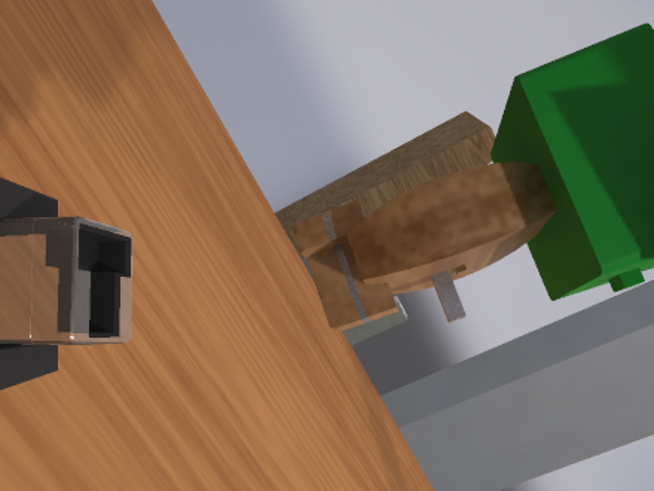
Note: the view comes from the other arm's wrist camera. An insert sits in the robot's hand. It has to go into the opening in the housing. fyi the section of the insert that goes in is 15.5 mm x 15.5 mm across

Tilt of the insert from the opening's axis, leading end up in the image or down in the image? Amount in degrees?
down, 20 degrees
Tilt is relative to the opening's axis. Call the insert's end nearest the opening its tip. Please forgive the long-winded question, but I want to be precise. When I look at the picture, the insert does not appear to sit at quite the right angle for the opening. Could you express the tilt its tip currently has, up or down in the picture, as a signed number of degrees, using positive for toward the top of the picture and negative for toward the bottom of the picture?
-20°
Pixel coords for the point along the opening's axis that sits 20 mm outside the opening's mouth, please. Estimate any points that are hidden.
(210, 283)
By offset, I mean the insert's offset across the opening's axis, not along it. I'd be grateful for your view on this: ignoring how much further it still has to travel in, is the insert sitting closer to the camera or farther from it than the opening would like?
closer
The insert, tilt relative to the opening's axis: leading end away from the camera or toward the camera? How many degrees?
toward, 5 degrees
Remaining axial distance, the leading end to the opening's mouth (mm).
40 mm
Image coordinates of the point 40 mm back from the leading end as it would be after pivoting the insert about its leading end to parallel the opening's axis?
(615, 281)
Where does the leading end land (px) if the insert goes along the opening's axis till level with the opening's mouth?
(85, 284)
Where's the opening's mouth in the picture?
(106, 284)
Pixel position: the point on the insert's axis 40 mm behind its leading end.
(590, 183)
